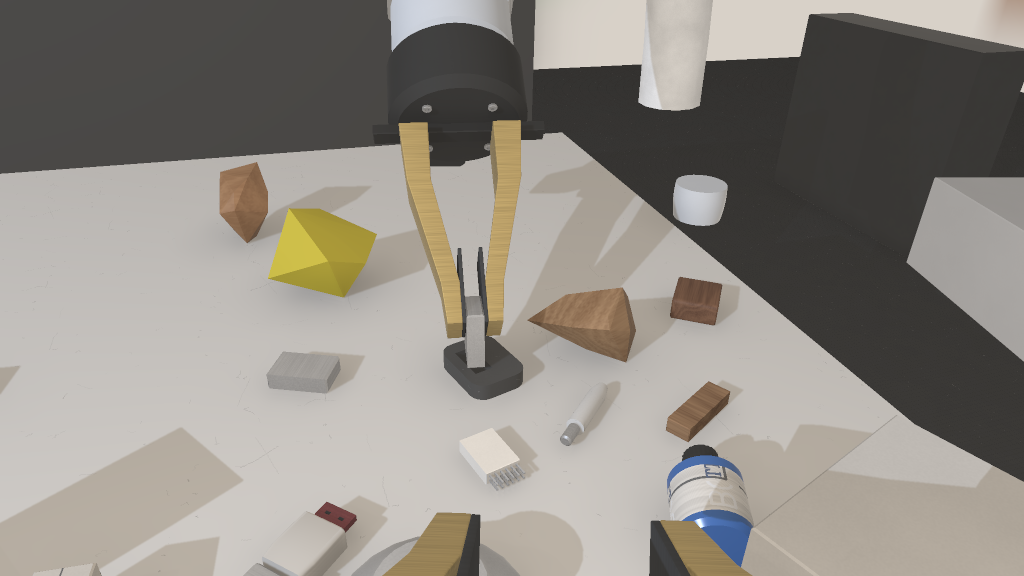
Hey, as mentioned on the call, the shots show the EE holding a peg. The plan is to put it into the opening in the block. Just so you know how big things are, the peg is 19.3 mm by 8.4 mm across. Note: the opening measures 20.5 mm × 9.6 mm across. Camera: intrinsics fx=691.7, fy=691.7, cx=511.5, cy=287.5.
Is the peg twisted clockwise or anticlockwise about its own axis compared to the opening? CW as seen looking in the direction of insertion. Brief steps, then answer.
Across its lower end, its midline runs from (467, 357) to (481, 356)
Matched to the opening, that would run from (468, 359) to (480, 355)
So it's rolled about 26° clockwise
Final answer: Clockwise

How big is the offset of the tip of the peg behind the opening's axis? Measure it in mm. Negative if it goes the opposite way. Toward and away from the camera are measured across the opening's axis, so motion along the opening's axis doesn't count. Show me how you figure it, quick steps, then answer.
Lower end at (474, 357), opening at (473, 360)
Gap along the axis ≈ 1.1 mm
Pushed straight in, it lands at (474, 359)
Its miss has a component of 1.3 px away from the viewer
Scale that way ≈ 1.17 px/mm
Offset = 1.3 / 1.17 = 1.1 mm
Final answer: +1.1

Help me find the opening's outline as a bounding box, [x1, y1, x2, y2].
[454, 347, 492, 373]

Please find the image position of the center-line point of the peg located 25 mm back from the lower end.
(473, 314)

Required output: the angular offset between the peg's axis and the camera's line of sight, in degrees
55 deg

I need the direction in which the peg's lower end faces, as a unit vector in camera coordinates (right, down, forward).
[-0.01, 0.87, 0.49]

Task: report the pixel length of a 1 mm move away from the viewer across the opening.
1.2

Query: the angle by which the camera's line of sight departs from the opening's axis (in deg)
55 deg

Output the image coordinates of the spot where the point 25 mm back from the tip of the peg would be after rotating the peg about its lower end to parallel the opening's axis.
(474, 314)
